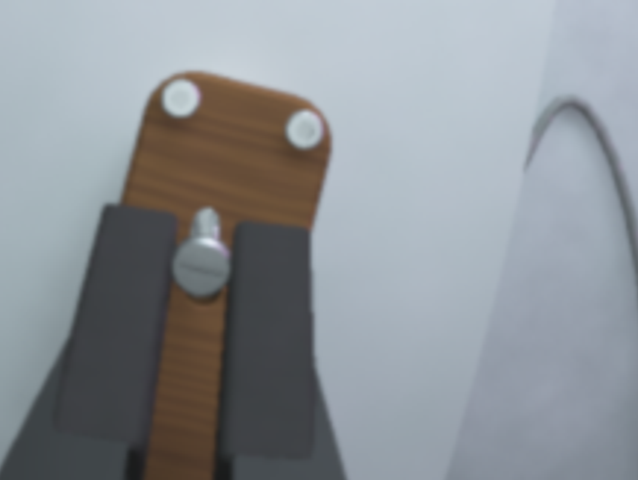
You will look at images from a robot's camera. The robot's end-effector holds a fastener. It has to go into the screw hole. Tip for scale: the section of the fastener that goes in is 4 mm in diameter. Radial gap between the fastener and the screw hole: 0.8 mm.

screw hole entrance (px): (202, 290)
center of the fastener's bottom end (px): (206, 221)
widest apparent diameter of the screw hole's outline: 35 px
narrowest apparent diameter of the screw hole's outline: 32 px
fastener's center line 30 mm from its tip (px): (201, 267)
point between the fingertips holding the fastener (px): (203, 250)
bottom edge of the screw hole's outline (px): (202, 306)
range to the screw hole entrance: 14.3 cm
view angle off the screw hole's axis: 12°
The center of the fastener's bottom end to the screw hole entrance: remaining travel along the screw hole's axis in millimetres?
Unclear from nearly end-on: about 0 to 4 mm. A look from the side would settle it.
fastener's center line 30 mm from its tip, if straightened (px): (202, 250)
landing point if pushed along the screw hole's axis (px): (206, 220)
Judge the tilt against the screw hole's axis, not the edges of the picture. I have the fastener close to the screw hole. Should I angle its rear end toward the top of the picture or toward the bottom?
Top
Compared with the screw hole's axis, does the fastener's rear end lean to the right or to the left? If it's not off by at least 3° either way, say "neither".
neither
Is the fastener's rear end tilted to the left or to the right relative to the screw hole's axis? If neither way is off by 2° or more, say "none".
none
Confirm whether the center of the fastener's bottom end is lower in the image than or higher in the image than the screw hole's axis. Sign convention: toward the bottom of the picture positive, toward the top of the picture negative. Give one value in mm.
-11.7
